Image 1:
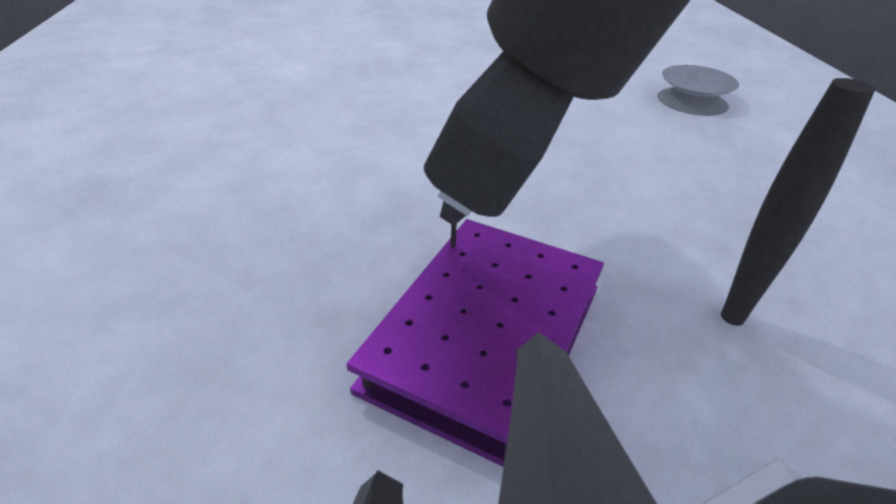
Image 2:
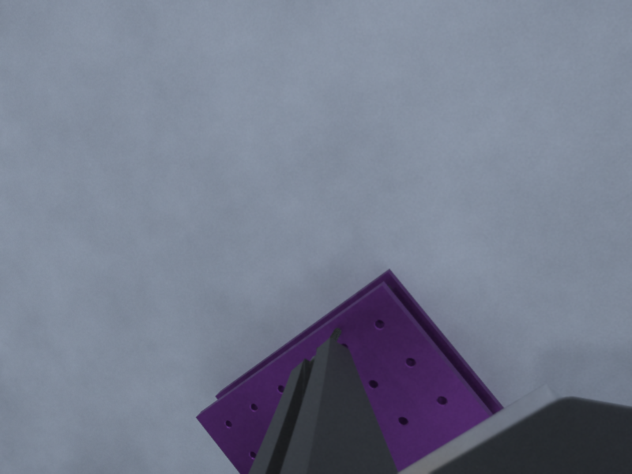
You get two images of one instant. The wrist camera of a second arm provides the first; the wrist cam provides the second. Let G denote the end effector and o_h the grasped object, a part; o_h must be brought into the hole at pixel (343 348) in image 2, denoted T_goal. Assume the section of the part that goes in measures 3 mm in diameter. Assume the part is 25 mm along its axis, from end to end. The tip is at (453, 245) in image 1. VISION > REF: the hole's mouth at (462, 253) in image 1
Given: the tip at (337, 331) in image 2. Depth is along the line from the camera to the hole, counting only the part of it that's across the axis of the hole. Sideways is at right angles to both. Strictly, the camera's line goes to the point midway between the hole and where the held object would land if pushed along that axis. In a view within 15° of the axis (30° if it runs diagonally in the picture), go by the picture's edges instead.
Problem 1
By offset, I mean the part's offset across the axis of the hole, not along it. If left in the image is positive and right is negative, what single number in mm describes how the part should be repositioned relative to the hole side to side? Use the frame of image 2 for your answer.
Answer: -4.9 mm
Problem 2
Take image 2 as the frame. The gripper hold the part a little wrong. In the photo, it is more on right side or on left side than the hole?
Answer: Left side
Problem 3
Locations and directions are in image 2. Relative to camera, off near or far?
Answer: Near
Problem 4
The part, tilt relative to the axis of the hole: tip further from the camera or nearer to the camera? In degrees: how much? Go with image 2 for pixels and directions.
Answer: 0 deg
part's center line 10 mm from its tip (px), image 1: (453, 230)
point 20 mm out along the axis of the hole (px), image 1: (464, 221)
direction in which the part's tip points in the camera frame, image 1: [-0.03, 0.77, 0.63]
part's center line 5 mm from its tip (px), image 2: (334, 337)
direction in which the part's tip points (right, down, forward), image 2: [0.31, -0.21, 0.93]
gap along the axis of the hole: 0.0004 m
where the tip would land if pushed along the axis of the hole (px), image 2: (338, 330)
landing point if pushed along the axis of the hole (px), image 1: (453, 246)
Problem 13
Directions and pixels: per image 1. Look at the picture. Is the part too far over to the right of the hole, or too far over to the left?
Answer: left
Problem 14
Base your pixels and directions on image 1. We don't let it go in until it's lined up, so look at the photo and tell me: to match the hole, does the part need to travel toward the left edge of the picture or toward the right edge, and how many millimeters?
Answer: Toward the right edge, 4.9 mm
